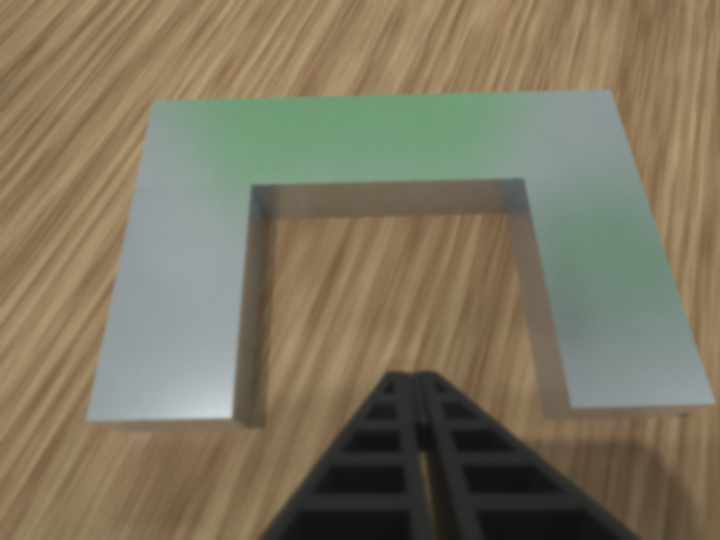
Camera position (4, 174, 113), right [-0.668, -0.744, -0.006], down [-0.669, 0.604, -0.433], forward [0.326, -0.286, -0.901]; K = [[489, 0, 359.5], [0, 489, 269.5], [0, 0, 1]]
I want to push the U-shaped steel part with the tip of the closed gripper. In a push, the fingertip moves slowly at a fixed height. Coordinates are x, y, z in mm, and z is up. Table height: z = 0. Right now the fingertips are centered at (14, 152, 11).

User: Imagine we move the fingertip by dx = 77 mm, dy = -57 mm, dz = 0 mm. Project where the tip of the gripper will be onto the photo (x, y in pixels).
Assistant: (364, 59)

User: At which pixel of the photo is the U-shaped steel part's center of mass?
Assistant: (387, 218)

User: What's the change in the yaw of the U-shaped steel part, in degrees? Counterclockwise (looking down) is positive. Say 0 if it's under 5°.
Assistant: 0
